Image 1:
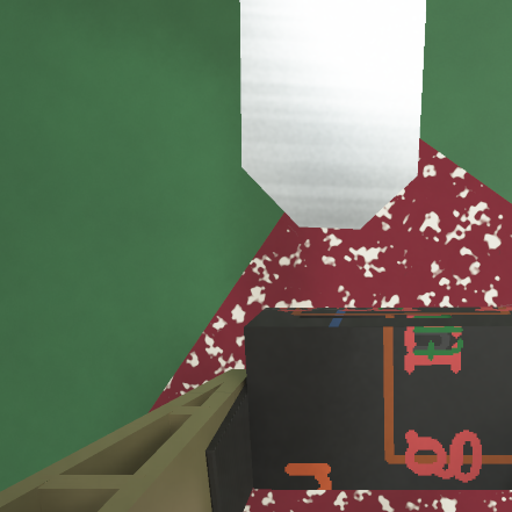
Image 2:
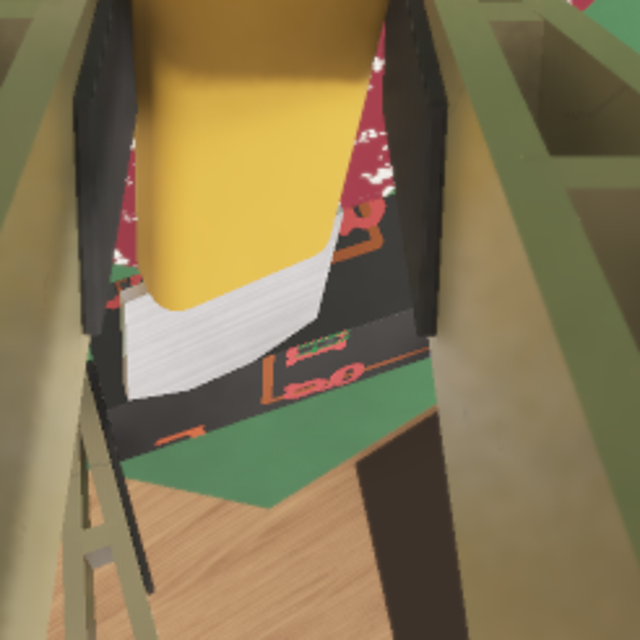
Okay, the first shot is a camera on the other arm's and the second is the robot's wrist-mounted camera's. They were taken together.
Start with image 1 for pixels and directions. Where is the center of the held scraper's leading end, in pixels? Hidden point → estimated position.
(329, 227)
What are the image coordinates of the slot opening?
(375, 316)
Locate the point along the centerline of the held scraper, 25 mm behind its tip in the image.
(333, 43)
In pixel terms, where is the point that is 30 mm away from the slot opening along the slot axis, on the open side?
(372, 131)
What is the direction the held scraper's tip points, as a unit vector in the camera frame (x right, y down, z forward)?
[-0.05, 0.97, 0.24]
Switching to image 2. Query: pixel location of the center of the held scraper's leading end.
(219, 373)
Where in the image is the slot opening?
(234, 307)
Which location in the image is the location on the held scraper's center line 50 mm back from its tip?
(238, 217)
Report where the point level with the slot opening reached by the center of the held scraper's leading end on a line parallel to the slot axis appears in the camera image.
(221, 408)
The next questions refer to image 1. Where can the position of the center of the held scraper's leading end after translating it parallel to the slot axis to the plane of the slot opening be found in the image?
(332, 333)
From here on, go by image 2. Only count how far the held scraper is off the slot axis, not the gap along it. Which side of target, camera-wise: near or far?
Near.
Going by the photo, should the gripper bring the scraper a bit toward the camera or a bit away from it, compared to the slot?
A bit away from the camera, 14 mm.
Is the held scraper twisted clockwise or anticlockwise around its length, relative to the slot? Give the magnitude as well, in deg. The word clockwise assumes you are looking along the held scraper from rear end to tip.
anticlockwise, 6°
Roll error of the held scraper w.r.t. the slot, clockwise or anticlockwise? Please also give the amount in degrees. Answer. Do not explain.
anticlockwise, 6°
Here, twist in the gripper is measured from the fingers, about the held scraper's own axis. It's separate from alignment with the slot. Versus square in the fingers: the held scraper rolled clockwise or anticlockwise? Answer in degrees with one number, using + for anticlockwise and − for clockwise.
+25
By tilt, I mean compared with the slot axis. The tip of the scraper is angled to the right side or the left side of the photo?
It is angled to the left side.
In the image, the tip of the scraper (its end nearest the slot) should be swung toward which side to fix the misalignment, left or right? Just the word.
right
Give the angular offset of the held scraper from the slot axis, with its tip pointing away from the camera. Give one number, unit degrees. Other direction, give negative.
-1
